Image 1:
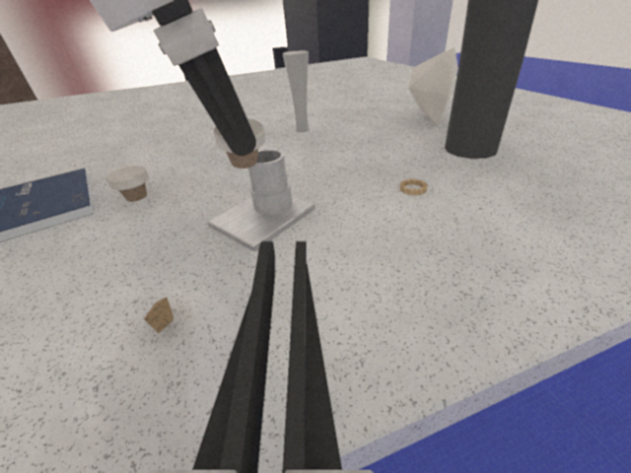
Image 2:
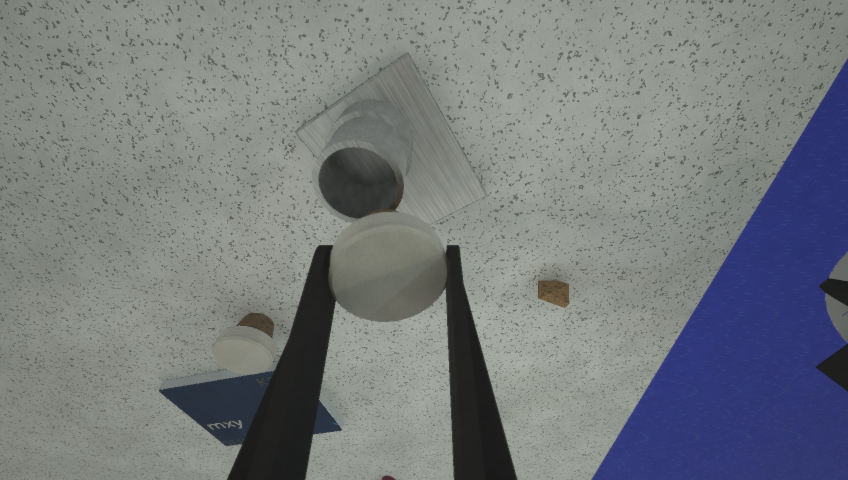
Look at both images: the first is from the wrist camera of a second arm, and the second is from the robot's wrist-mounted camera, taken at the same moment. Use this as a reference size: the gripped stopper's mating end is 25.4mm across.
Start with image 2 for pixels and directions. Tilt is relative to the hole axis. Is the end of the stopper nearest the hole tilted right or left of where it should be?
left

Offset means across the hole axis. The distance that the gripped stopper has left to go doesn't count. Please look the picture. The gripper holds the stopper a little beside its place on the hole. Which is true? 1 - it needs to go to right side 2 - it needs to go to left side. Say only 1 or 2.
2

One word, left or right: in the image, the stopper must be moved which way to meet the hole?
left

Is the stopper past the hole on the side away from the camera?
Yes

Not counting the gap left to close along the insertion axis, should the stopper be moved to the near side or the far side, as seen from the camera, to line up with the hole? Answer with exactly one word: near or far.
near

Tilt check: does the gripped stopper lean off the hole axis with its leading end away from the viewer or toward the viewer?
away

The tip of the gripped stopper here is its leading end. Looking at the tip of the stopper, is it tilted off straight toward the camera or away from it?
Away
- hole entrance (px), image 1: (265, 156)
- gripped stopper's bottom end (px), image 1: (244, 161)
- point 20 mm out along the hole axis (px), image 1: (260, 131)
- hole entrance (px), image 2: (358, 185)
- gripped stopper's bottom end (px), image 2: (384, 233)
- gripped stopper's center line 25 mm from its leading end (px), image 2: (390, 275)
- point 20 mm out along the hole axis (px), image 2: (347, 216)
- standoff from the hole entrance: 2.0 mm
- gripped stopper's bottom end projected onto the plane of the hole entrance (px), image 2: (384, 230)
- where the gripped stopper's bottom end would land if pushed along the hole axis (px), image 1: (244, 164)

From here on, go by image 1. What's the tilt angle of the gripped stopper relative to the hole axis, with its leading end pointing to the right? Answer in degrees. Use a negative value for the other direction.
-3.6

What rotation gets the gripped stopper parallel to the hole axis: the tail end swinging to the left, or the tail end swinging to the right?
left
